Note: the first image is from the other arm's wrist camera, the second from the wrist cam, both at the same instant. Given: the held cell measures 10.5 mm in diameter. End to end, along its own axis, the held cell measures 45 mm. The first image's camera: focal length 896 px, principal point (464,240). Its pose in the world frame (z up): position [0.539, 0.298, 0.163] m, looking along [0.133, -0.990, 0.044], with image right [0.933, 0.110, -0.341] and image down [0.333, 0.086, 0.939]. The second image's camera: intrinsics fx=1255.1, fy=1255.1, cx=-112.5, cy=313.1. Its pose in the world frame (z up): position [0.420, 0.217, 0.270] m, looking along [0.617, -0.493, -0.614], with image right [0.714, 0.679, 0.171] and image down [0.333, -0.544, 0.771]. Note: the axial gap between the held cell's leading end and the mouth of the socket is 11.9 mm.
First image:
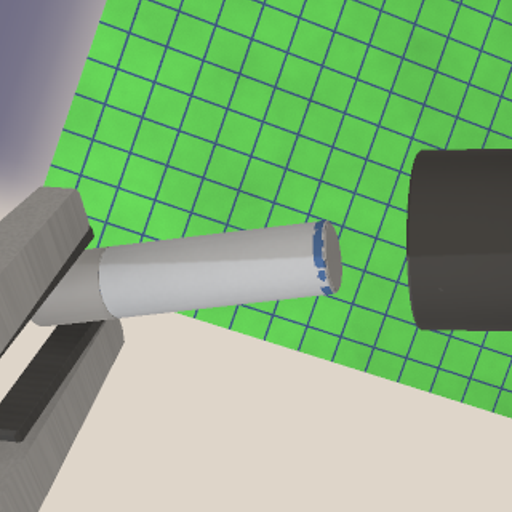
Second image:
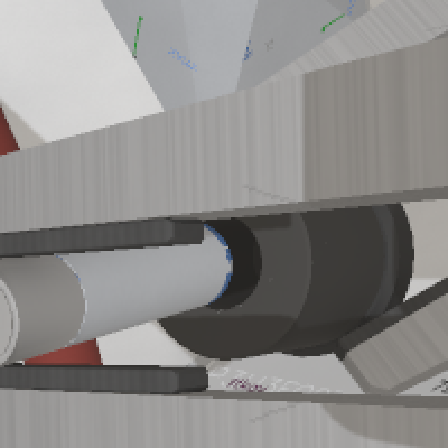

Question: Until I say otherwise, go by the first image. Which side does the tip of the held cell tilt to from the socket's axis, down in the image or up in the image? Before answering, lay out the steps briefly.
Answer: Tip at (334,256)
30 mm back along its center line: (130,280)
If it were straight, that would be at (131,256)
The difference has a component of 24.0 px down in the image
At about 6.9 px/mm, that's 24.0 / 6.9 = 3.5 mm
Its rear end leans asin(3.5 / 30) = 7° that way, so its tip points up in the image
Answer: Up

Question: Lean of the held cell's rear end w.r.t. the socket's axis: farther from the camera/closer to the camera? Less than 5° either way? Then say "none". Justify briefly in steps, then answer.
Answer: Tip at (334,256)
30 mm back along its center line: (130,280)
If it were straight, that would be at (131,256)
The difference has a component of 1.8 px closer to the camera
At about 3.23 px/mm, that's 1.8 / 3.23 = 0.6 mm
Its rear end leans asin(0.6 / 30) = 1° that way, so its tip points farther from the camera
Answer: none

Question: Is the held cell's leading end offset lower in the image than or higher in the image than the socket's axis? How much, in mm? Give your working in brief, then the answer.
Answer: Tip at (334,256), socket at (420,239)
Gap along the axis ≈ 11.9 mm
Pushed straight in, it lands at (417,256)
Its miss has a component of 16.8 px down in the image
Scale that way ≈ 7.01 px/mm
Offset = 16.8 / 7.01 = 2.4 mm
Answer: Lower, 2.4 mm

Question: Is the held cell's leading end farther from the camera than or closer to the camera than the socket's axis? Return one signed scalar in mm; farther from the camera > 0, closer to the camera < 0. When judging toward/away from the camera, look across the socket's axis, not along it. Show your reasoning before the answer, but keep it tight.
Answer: The first image: tip at (334,256), socket at (420,239)
The second image: tip at (194,263), socket at (218,262)
Let g be the gap along the axis, d the offset away from the first image's camera, and s the offset downward in the first image
s ≈ 2.4 mm
In the first image it looks 12.3 mm out along the axis: 0.99 g - 0.15 d = 12.3
In the second image it looks 2.9 mm out along the axis: 0.54 g + 0.68 d - 0.5 s = 2.9
Solving: g = 11.9 mm, d = -3.4 mm
Answer: -3.4
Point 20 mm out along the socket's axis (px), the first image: (285,239)
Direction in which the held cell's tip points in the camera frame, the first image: [0.99, -0.12, -0.08]
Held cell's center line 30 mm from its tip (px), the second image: (54,298)
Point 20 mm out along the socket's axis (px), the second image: (126,269)
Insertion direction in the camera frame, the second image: [0.74, -0.07, 0.67]
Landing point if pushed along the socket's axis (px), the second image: (246,259)

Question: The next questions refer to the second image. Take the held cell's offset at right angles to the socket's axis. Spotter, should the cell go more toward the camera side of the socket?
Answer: No

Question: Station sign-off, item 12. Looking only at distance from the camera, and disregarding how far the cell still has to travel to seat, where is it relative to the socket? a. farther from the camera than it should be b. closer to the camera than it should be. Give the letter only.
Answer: b

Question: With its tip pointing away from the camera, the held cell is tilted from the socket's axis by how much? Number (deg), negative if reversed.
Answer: 5

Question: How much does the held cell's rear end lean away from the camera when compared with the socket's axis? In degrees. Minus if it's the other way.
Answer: -5
